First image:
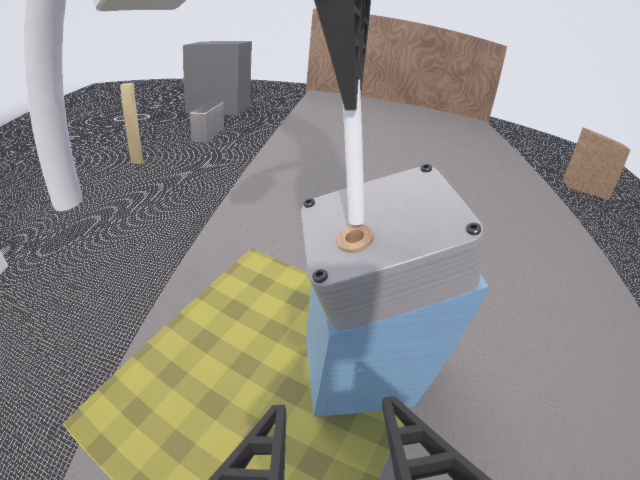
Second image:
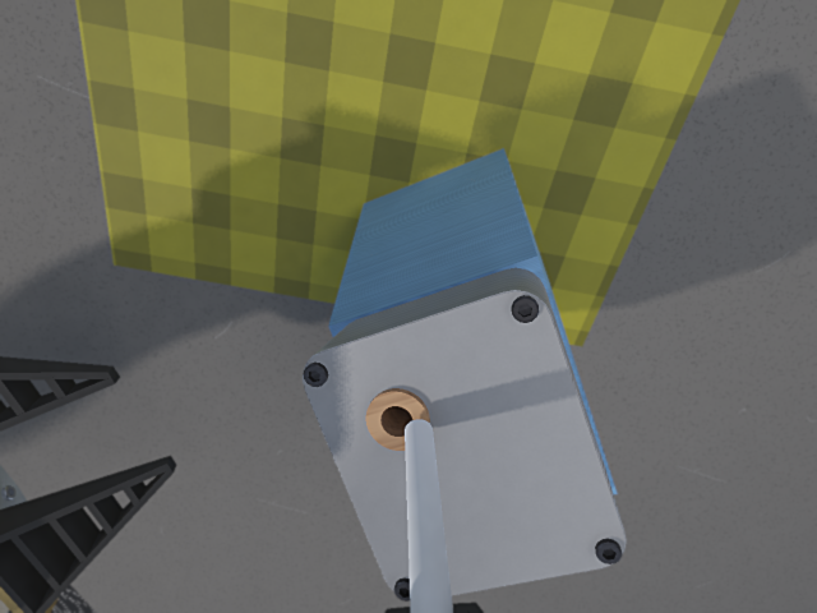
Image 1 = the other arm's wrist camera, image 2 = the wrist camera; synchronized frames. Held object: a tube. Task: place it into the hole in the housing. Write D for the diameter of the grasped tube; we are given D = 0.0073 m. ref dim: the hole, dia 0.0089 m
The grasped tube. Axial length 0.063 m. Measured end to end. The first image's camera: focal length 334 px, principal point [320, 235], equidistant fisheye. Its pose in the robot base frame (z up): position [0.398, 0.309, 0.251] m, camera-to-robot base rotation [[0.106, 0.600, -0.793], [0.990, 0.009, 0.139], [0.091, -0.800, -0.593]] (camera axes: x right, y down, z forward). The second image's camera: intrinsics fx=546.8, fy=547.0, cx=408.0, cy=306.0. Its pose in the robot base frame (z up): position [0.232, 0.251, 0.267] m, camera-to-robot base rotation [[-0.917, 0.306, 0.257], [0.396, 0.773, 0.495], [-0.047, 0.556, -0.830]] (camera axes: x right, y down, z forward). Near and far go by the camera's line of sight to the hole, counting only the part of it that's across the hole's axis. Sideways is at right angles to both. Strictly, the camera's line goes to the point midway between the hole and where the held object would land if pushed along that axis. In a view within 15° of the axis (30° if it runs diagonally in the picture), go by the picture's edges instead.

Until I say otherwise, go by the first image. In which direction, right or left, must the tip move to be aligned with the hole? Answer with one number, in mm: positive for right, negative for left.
-2.7
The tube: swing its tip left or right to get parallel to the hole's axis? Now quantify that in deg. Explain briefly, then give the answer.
Tip at [356, 221]
30 mm back along its center line: [354, 158]
If it were straight, that would be at [339, 164]
The difference has a component of 15.9 px right
At about 2.4 px/mm, that's 15.9 / 2.4 = 6.6 mm
Its tail end leans asin(6.6 / 30) = 13° that way, so its tip points left
Final answer: 13° right
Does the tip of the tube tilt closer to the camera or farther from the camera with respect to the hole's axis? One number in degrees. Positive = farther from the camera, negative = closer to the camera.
-9
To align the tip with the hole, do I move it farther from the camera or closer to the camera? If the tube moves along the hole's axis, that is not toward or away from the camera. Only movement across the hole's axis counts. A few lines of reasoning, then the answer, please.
The first image: tip at [356, 221], hole at [354, 236]
The second image: tip at [418, 431], hole at [396, 421]
Let g be the gap along the axis, d the offset away from the first image's camera, and s the offset to the right in the first image
s ≈ 2.7 mm
In the first image it looks 6.4 mm out along the axis: 0.78 g + 0.63 d - 0.01 s = 6.4
In the second image it looks -0.3 mm out along the axis: 0.47 g - 0.61 d + 0.64 s = -0.3
Solving: g = 3.4 mm, d = 6.0 mm
Final answer: Closer
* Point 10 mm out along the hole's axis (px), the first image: [349, 219]
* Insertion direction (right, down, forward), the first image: [0.28, 0.75, 0.60]
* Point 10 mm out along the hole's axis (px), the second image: [388, 439]
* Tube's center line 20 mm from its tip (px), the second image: [422, 484]
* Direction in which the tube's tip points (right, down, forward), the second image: [-0.03, -0.39, 0.92]
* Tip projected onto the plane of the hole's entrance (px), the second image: [421, 425]
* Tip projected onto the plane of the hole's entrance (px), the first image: [357, 227]
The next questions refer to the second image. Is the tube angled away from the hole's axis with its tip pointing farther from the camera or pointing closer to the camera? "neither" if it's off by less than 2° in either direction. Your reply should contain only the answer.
Closer
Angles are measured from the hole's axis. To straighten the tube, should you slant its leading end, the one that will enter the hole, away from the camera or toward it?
away
